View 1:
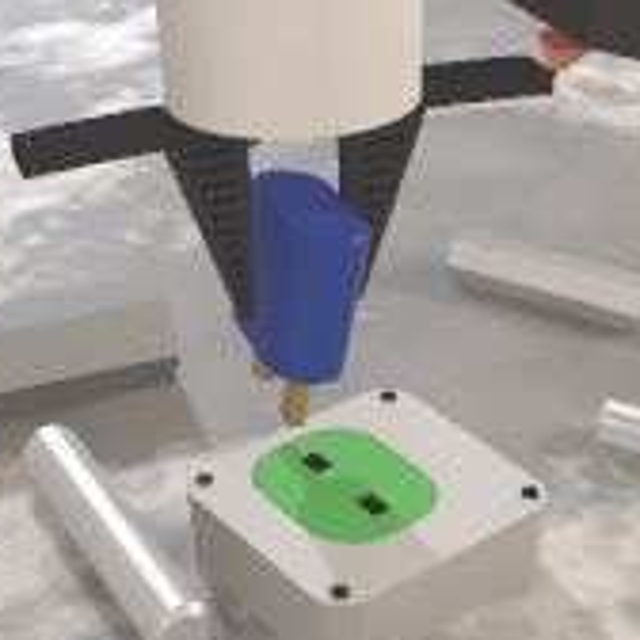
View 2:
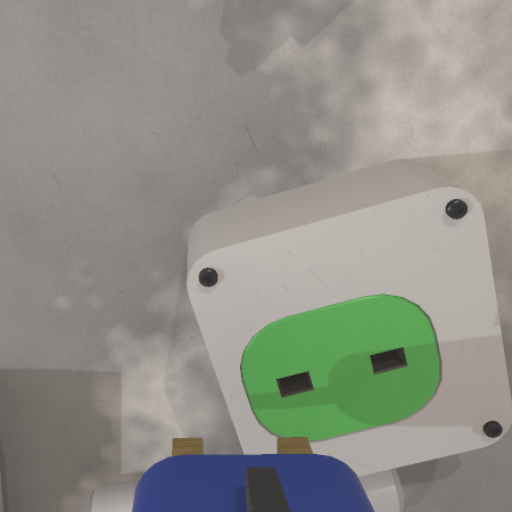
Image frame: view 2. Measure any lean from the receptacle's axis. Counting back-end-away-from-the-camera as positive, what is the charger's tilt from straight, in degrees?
-11 degrees
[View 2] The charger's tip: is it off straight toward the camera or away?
Away, by 11°.
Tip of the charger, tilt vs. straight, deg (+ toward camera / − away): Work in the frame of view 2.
-11°
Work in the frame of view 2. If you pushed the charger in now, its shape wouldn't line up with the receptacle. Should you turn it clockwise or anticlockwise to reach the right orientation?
Turn it anticlockwise.
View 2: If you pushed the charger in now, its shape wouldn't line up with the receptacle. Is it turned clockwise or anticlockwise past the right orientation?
It's turned clockwise past it.
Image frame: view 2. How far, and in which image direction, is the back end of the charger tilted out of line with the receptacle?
3° to the right
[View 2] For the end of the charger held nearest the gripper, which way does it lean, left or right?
right
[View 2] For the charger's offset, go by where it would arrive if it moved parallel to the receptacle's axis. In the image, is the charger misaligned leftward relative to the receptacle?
Yes
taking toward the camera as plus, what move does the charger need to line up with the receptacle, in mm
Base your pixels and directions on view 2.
+1.7 mm
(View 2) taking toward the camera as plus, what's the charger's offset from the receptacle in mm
-1.7 mm
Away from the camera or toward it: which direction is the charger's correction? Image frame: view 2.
Toward the camera.
